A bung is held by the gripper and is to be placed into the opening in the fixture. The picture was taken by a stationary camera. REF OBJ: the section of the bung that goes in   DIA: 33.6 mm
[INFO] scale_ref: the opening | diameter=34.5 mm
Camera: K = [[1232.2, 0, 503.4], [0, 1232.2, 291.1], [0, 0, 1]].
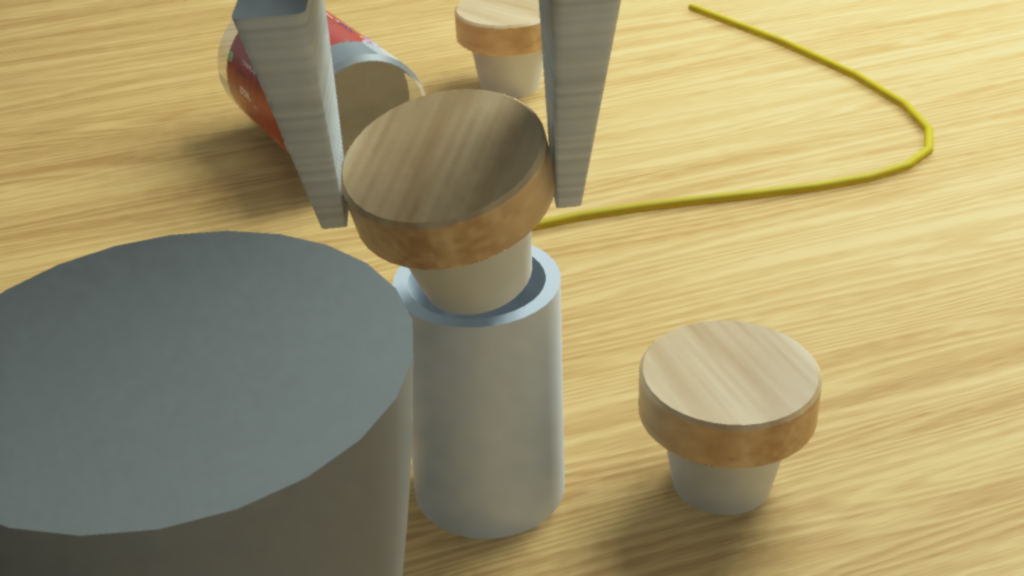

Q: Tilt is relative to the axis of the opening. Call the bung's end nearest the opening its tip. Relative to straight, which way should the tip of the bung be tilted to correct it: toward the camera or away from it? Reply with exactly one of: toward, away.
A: toward
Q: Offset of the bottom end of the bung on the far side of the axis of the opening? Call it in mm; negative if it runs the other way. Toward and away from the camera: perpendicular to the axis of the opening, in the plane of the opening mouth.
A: -5.3
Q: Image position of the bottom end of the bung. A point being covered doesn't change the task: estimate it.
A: (477, 273)
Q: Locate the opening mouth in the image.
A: (476, 279)
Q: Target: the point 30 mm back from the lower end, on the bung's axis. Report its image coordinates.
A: (449, 181)
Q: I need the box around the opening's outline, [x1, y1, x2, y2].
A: [407, 243, 545, 318]
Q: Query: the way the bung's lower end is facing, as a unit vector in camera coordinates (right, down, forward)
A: [0.19, 0.69, 0.70]
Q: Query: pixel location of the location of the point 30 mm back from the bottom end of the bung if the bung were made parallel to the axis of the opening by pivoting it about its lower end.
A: (470, 163)
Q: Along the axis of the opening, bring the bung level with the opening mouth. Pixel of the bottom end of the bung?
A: (478, 290)
